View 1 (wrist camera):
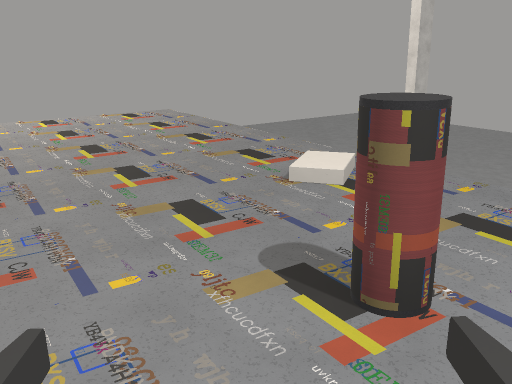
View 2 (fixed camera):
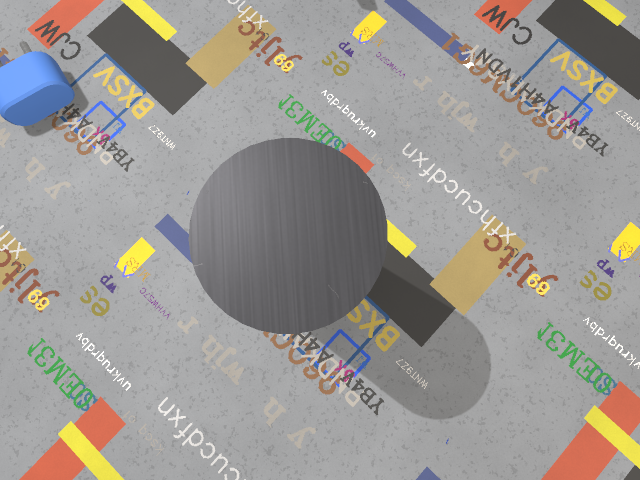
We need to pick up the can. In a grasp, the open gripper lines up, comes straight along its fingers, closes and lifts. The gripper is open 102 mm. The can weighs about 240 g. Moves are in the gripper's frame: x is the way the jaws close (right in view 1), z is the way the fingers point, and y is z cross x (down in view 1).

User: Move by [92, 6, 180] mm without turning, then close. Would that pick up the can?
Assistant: Yes.
